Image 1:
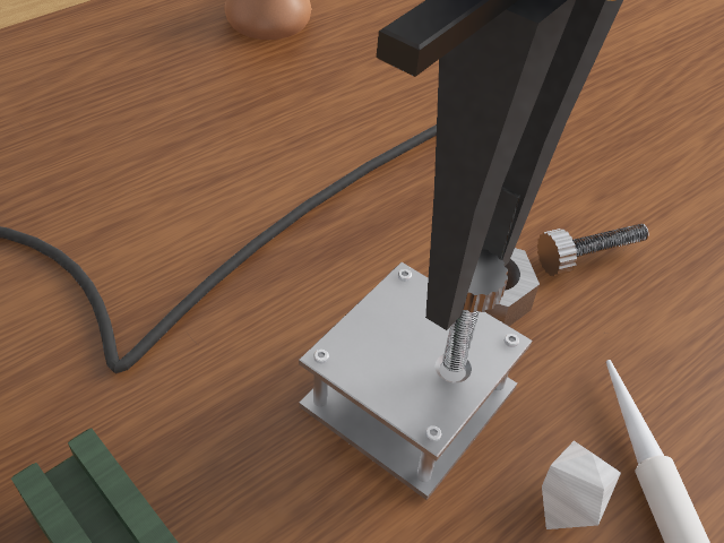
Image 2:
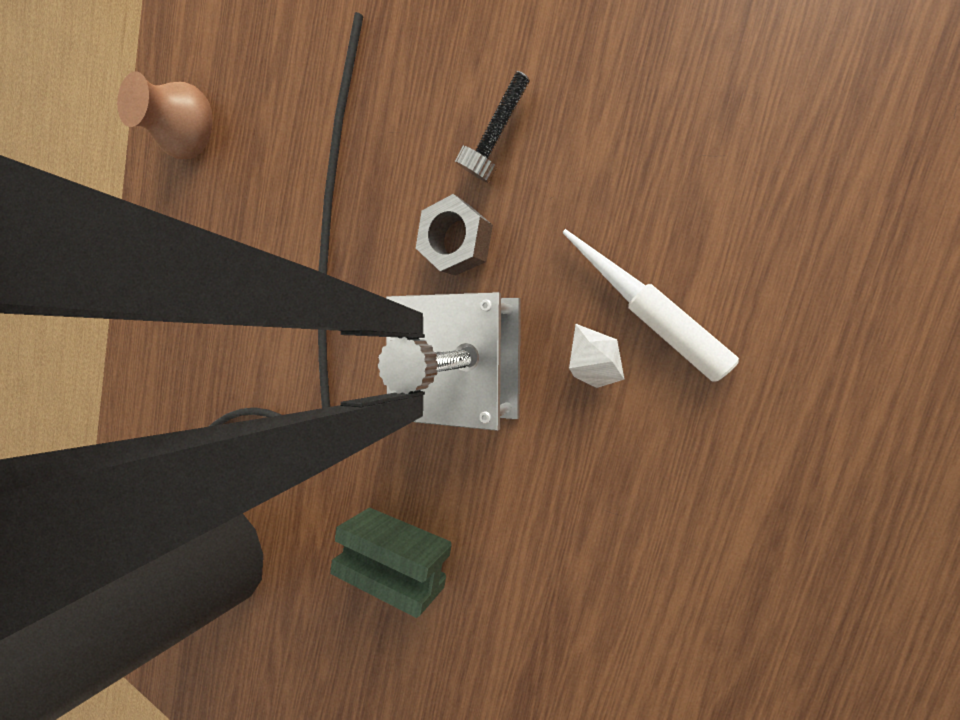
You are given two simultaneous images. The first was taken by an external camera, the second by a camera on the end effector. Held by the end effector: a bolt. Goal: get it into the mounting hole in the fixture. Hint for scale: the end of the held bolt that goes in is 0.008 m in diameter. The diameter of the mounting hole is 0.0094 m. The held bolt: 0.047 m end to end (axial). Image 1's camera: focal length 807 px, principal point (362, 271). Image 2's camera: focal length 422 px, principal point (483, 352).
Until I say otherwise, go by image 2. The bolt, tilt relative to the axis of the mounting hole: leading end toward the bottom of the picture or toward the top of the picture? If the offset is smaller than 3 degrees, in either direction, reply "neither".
neither
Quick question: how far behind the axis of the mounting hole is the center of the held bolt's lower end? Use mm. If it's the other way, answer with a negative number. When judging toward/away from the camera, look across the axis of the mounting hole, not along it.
-0.1
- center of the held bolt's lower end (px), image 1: (454, 363)
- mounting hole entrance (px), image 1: (453, 367)
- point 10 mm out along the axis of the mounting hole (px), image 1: (457, 350)
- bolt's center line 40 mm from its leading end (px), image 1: (472, 286)
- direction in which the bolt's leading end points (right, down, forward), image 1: [-0.05, 0.66, 0.75]
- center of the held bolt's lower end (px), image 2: (463, 358)
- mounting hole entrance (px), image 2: (466, 357)
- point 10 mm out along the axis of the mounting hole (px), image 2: (456, 358)
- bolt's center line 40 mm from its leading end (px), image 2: (413, 364)
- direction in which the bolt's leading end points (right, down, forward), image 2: [0.39, -0.03, 0.92]
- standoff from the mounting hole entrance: 3.3 mm
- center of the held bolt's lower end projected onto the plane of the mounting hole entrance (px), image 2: (466, 358)
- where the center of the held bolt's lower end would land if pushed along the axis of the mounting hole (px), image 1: (452, 368)
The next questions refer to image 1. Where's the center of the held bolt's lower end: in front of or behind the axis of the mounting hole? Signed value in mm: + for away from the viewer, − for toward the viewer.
-0.6
